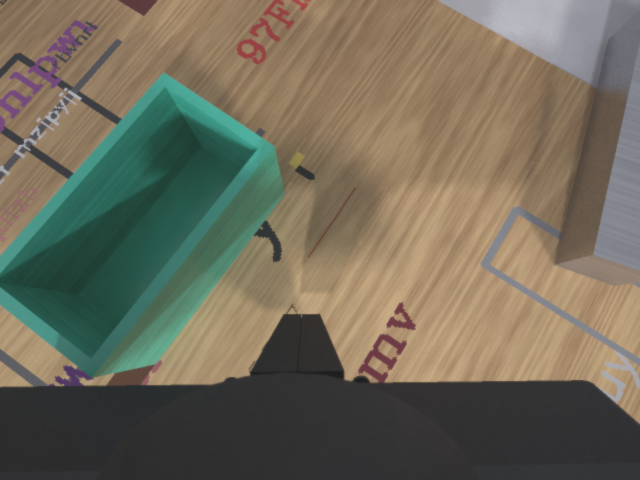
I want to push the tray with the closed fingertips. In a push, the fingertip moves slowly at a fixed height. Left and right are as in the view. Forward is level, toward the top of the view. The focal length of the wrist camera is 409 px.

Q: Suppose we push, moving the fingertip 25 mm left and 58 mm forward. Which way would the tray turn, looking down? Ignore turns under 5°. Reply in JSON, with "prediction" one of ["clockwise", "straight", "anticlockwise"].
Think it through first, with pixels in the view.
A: The push goes from [302, 329] to [244, 188].
In the view, it goes mostly up.
The center of mass is at [163, 233]. Projected to the push's height, it's at [168, 236].
The push's line passes right of the center of mass.
Pushing up, right of the center of mass, turns it counterclockwise.
Answer: {"prediction": "anticlockwise"}

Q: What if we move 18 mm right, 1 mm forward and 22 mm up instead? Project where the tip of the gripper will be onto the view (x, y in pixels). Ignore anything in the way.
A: [354, 326]
